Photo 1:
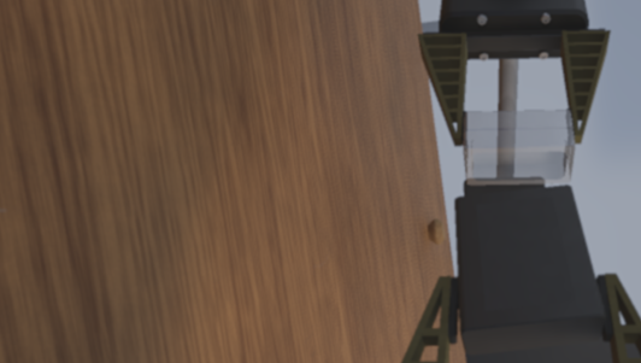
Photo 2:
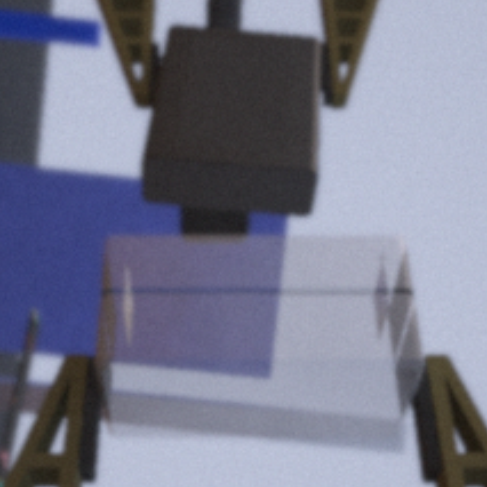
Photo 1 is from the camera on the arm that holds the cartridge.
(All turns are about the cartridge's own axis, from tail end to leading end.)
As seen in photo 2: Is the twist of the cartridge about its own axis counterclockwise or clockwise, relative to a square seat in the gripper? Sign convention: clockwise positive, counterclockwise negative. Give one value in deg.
+3
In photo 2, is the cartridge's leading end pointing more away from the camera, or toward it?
toward
